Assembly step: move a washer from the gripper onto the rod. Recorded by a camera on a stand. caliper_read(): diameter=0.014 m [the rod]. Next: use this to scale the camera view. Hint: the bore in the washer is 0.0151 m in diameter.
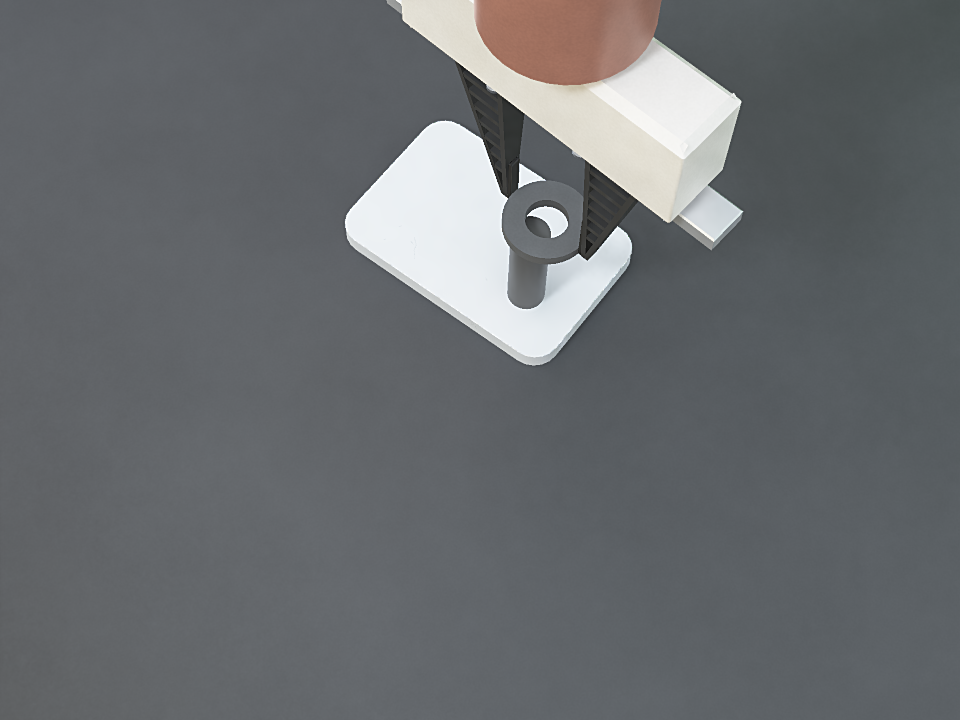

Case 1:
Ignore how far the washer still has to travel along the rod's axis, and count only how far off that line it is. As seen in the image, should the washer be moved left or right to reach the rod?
Left
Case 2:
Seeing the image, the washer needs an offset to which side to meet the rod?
The left
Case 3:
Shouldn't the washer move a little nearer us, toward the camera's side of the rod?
Yes
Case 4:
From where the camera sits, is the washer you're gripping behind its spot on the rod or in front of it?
Behind
